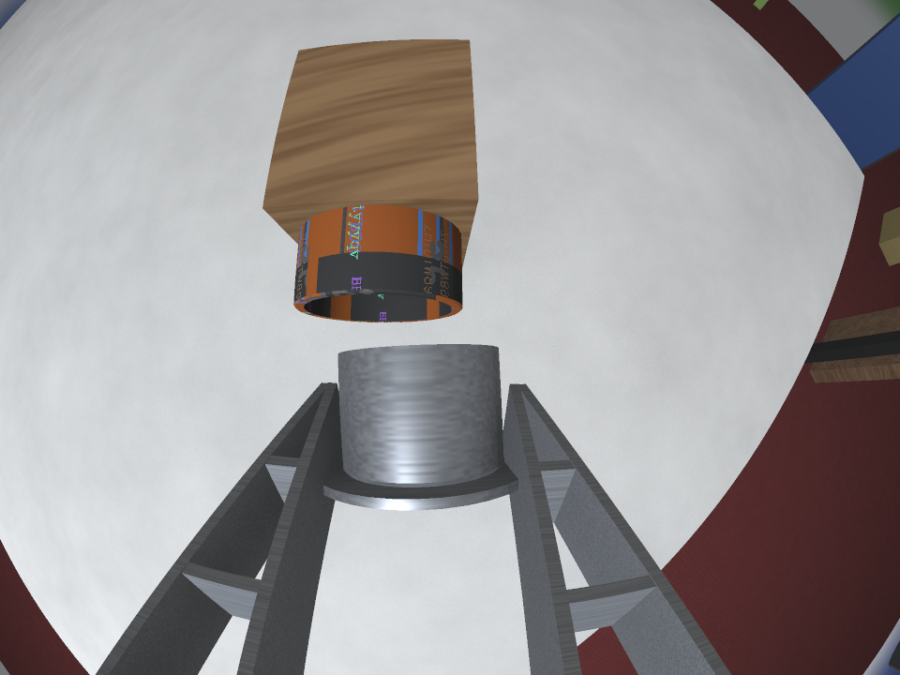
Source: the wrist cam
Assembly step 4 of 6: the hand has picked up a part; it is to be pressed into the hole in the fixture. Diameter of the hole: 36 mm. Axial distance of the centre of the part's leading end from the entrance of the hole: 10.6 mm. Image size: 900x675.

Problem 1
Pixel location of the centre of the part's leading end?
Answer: (418, 352)
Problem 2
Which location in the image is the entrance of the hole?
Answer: (378, 310)
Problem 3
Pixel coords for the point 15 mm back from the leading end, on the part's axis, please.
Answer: (421, 419)
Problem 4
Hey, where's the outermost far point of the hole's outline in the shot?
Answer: (381, 321)
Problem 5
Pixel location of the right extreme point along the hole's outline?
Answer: (451, 311)
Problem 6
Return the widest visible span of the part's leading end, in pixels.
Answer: 160
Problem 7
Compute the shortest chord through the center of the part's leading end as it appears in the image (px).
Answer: 13
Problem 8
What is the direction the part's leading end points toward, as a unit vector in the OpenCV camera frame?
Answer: [-0.05, -0.99, 0.12]
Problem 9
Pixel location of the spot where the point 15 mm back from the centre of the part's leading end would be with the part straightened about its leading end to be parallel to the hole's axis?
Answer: (418, 419)
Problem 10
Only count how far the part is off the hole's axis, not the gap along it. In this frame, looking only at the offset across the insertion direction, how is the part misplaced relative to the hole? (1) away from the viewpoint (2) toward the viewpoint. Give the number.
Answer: 2
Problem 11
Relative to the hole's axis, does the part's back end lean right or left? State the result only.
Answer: right
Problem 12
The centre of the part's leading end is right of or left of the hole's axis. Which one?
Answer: right
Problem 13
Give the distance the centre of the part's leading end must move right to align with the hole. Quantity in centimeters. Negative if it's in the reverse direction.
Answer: -0.9
